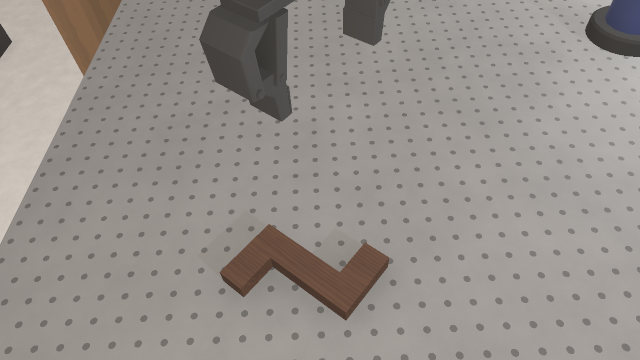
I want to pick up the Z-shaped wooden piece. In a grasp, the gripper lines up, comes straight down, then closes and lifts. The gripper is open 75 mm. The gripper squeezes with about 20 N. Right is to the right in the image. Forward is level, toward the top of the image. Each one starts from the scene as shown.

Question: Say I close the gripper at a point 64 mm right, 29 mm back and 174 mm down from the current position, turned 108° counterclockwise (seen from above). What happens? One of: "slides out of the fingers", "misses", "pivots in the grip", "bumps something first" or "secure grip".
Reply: bumps something first

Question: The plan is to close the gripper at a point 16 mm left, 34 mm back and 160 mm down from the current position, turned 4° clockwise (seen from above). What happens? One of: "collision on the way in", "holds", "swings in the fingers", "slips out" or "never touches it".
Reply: never touches it

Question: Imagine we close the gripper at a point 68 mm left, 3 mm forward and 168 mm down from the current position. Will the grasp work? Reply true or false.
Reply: false

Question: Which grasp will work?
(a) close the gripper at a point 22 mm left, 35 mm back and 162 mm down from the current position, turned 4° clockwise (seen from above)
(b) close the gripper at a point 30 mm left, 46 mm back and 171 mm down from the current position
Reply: (b)
